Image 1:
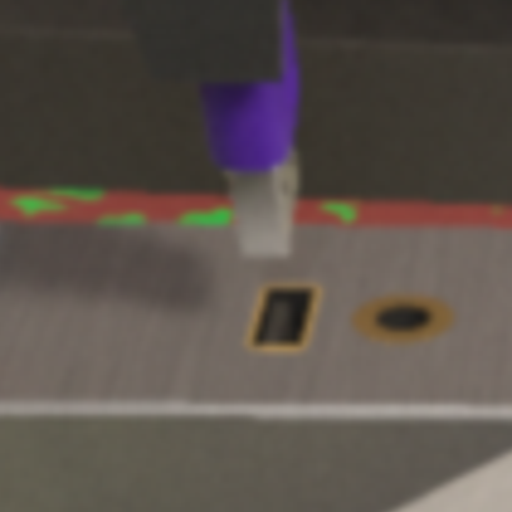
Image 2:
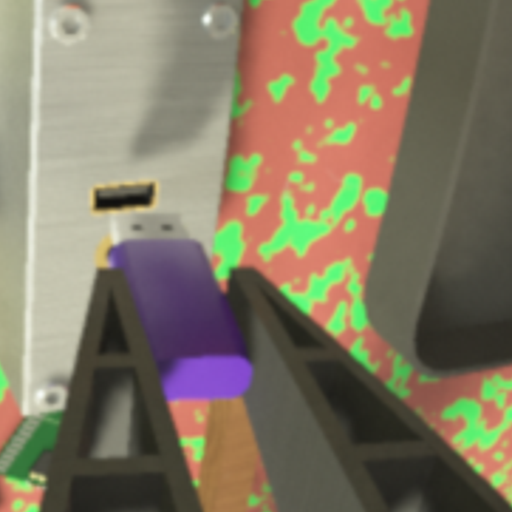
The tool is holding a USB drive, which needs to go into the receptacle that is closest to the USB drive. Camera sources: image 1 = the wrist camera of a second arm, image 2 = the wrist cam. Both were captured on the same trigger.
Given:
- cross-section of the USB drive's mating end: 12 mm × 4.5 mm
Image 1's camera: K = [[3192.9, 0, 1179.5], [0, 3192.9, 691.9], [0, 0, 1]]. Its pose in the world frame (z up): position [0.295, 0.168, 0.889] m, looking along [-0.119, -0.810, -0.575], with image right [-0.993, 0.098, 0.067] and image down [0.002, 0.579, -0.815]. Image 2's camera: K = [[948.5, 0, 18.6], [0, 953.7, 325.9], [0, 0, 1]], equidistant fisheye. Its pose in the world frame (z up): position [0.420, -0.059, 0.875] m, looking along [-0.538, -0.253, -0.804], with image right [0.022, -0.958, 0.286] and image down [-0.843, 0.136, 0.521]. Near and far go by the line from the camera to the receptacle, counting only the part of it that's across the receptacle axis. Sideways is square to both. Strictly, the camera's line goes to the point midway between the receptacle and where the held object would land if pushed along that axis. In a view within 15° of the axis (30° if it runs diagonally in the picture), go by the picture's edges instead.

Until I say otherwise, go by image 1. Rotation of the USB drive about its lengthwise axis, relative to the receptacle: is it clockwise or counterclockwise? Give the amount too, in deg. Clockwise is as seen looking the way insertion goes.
1.4° counterclockwise
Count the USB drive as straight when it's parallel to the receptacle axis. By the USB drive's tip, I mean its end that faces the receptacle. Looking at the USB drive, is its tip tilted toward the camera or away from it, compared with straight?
away
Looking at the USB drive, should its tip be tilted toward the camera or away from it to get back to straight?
toward
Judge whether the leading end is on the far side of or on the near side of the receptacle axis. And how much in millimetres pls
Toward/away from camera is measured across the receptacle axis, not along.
0.7 mm to the near side
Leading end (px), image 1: (270, 216)
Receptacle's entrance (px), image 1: (284, 317)
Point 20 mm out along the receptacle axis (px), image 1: (264, 136)
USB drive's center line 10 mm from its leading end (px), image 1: (257, 137)
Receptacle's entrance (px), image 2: (124, 197)
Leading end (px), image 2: (145, 224)
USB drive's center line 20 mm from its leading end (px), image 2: (165, 282)
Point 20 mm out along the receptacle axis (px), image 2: (168, 246)
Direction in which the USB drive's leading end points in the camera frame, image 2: [-0.04, -0.54, 0.84]
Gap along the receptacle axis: 11.7 mm
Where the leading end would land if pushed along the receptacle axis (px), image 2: (120, 196)
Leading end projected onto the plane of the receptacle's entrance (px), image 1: (281, 320)
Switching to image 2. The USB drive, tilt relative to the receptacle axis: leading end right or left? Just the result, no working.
Right
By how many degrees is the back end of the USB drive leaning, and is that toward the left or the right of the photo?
10.8°, toward the left.
